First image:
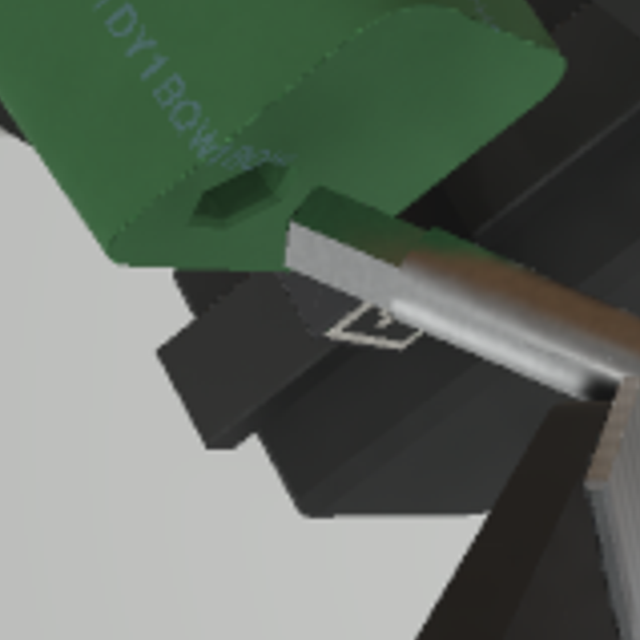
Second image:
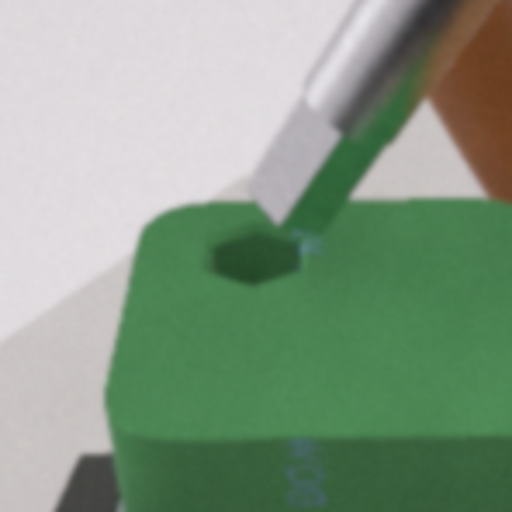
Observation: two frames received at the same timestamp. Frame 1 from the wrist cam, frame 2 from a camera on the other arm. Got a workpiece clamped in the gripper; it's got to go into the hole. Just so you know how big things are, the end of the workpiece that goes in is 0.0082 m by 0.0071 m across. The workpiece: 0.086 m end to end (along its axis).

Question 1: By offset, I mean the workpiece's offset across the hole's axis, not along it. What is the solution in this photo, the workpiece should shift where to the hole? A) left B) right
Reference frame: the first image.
A

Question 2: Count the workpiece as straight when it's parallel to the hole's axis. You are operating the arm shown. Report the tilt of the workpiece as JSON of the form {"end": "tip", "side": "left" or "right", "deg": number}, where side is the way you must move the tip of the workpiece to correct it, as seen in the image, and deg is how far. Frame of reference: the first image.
{"end": "tip", "side": "right", "deg": 30}

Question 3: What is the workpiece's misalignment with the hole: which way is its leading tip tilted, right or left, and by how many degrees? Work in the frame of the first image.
Left, 30 degrees

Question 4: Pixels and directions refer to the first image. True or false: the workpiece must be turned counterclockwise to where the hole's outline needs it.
True

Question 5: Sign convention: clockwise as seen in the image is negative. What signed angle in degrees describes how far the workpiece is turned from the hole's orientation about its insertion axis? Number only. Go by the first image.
-10
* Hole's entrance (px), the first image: [245, 196]
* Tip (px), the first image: [308, 226]
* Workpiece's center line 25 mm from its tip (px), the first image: [587, 347]
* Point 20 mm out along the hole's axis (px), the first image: [382, 397]
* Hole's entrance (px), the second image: [255, 253]
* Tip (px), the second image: [286, 203]
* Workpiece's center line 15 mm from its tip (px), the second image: [386, 56]
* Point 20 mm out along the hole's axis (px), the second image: [238, 16]
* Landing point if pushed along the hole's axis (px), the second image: [288, 256]
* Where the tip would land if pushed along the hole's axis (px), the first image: [274, 176]

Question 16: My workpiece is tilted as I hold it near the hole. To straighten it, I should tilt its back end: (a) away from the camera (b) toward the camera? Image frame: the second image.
a

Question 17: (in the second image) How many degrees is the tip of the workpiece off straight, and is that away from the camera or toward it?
9°, away from the camera
